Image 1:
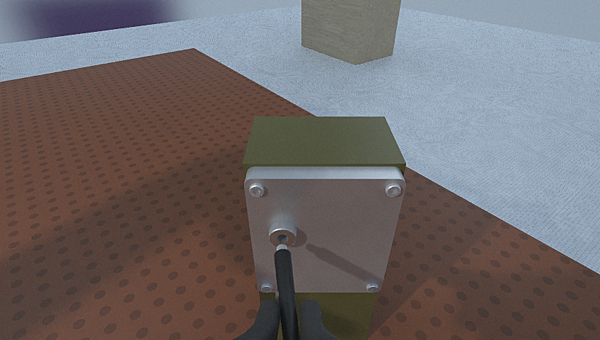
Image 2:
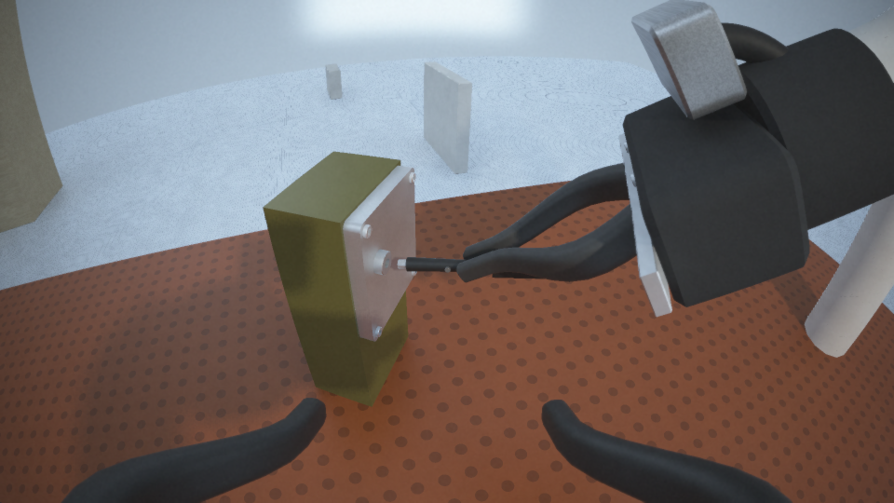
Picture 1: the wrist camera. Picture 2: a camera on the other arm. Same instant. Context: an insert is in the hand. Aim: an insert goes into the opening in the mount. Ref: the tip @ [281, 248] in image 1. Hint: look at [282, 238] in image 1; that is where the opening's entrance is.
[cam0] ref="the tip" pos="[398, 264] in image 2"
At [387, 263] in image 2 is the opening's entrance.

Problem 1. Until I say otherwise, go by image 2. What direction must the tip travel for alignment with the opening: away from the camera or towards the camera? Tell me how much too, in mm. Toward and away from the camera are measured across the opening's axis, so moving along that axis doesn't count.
0.8 mm away
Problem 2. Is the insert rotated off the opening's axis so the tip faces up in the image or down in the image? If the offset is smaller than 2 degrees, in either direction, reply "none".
Down
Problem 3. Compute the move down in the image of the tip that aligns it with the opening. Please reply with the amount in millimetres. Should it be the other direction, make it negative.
+1.0
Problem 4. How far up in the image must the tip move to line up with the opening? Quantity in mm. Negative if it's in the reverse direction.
-1.0
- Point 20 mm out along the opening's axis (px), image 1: [280, 274]
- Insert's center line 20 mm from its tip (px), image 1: [285, 281]
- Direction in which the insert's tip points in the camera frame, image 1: [-0.12, -0.47, 0.87]
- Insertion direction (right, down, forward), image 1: [0.00, -0.59, 0.81]
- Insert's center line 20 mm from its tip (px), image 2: [435, 265]
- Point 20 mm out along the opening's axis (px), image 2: [422, 271]
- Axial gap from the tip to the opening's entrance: 6.8 mm
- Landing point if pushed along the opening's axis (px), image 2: [387, 261]
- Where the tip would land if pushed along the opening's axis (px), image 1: [282, 237]
